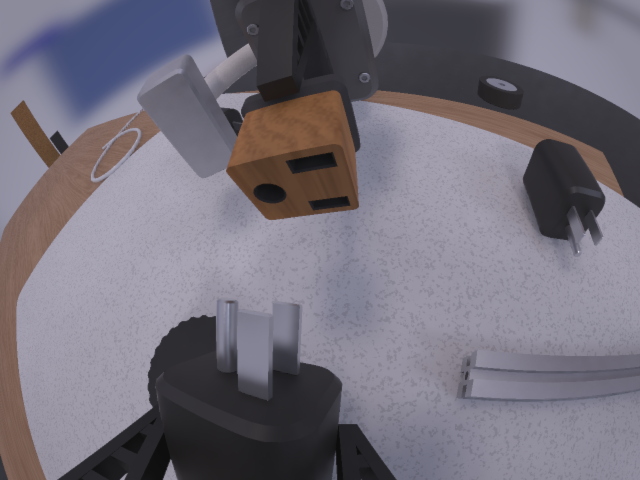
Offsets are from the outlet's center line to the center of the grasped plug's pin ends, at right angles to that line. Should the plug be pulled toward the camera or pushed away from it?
pulled
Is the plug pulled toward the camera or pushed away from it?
pushed
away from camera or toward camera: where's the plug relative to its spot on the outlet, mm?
away from camera, 10.2 mm
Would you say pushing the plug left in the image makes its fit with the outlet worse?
Yes
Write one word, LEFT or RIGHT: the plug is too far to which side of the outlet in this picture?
LEFT
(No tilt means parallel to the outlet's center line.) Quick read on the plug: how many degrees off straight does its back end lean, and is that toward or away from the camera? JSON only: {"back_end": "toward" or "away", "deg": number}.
{"back_end": "away", "deg": 21}
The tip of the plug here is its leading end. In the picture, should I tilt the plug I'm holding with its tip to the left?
No
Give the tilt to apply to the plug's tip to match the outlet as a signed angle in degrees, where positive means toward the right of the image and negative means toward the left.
+3°
